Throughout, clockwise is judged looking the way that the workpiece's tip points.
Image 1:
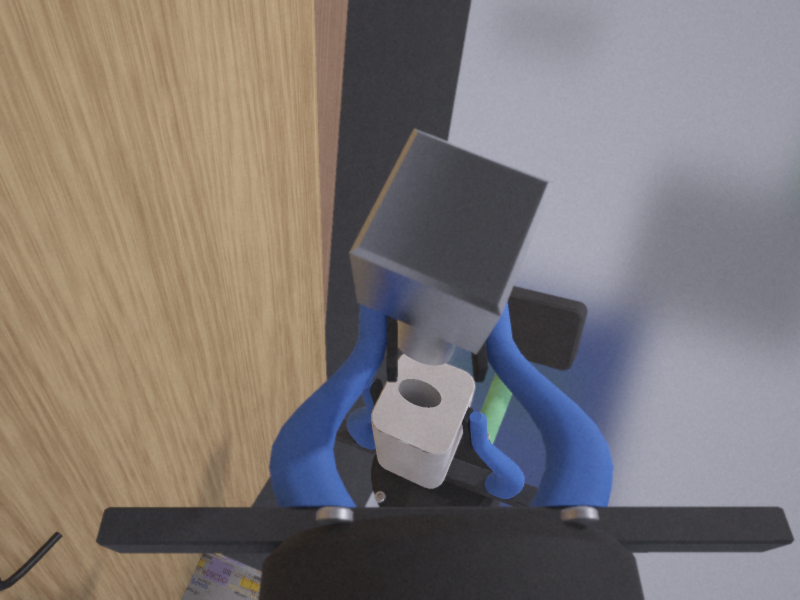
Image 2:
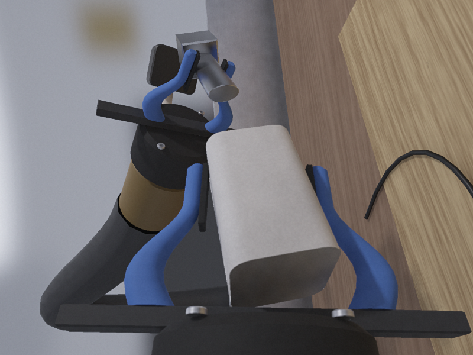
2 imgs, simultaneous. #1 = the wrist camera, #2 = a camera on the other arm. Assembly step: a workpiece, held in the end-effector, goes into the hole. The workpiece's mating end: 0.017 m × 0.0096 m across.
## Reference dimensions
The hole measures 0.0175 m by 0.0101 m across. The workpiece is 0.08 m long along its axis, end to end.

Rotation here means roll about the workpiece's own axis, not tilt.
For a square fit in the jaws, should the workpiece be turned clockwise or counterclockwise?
Counterclockwise
